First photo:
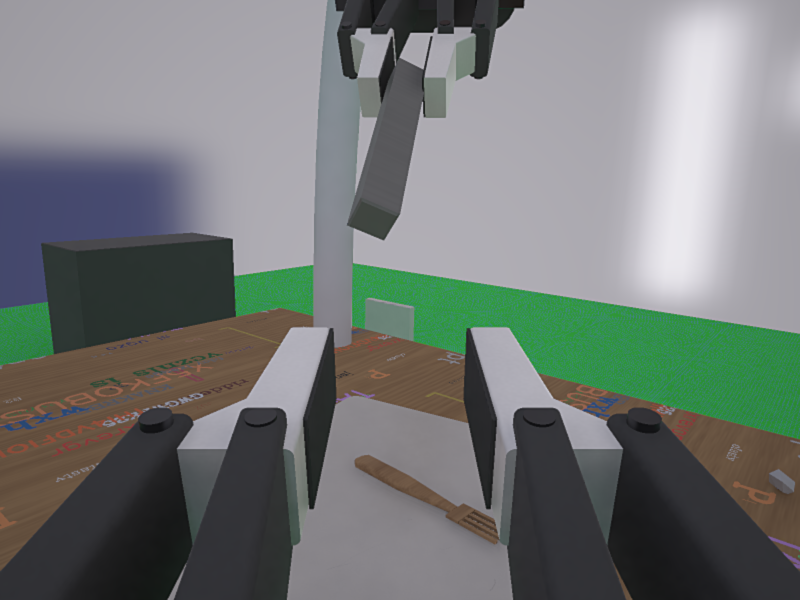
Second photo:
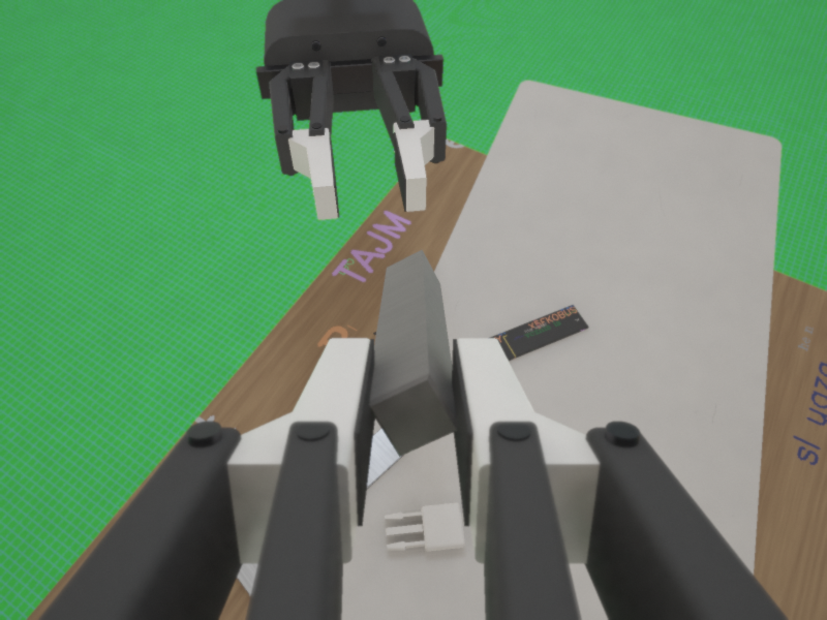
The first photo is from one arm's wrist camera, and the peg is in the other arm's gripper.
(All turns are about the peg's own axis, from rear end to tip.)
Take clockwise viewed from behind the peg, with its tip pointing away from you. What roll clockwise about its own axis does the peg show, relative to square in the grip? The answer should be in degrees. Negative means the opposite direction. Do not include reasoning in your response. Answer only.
-28
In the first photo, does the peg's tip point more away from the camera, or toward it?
toward
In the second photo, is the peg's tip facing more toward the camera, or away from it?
away
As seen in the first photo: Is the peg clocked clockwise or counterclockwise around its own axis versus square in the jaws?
clockwise
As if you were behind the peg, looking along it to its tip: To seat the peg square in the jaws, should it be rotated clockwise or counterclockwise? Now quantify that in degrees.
clockwise, 28°
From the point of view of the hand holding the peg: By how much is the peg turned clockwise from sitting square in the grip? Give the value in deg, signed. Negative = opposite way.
-28
